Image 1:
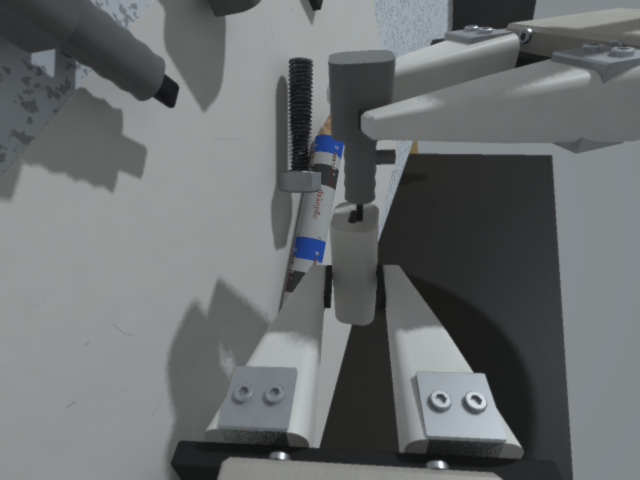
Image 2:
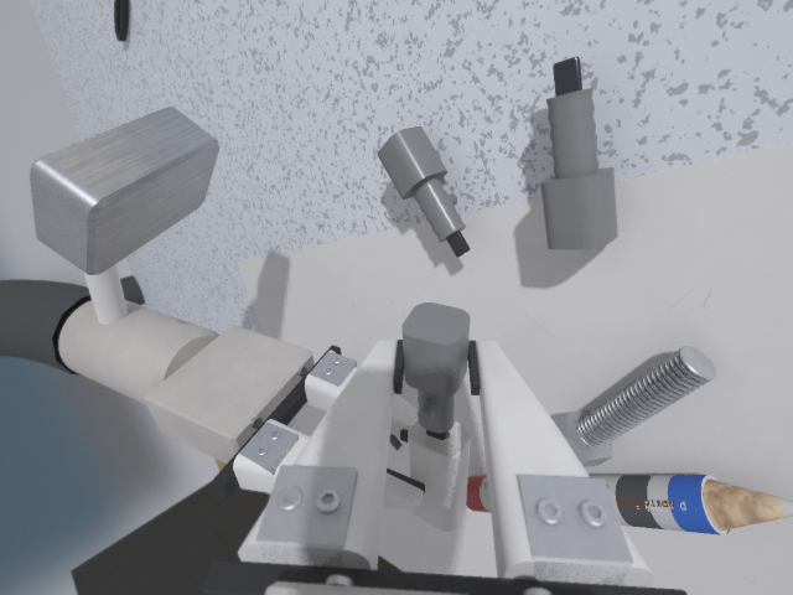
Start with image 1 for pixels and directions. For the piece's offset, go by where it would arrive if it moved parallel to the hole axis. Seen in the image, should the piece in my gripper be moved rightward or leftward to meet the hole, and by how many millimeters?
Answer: Leftward, 2.2 mm
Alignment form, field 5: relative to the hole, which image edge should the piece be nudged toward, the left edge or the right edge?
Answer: Left edge
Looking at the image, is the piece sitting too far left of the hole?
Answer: No
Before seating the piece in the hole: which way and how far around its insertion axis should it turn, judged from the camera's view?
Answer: clockwise 8°
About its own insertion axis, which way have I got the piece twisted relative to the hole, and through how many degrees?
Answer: Counterclockwise, through 8 degrees.
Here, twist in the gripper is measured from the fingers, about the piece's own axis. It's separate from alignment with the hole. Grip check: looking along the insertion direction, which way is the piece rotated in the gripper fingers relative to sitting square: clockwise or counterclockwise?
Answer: Clockwise
